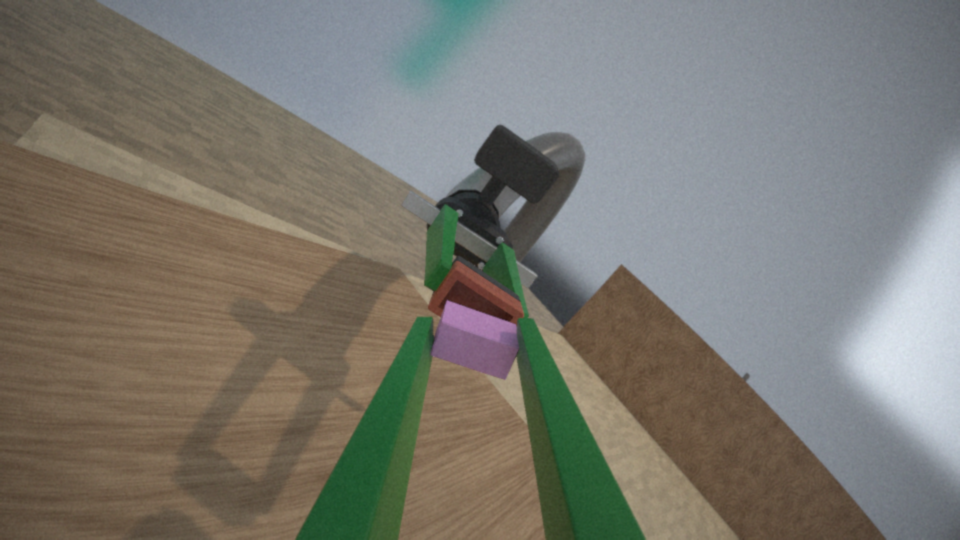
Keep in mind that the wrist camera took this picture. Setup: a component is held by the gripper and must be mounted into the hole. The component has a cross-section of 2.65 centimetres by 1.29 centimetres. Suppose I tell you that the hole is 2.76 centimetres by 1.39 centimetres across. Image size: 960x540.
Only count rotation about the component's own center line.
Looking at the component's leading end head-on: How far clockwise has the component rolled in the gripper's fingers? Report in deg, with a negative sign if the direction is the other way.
-19
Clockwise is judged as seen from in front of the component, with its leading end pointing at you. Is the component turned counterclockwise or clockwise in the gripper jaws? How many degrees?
counterclockwise, 19 degrees
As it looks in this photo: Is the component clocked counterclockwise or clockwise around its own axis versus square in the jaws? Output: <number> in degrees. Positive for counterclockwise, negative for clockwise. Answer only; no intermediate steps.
-19
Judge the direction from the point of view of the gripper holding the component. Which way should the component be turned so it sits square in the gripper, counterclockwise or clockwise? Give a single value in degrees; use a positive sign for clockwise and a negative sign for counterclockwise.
-19
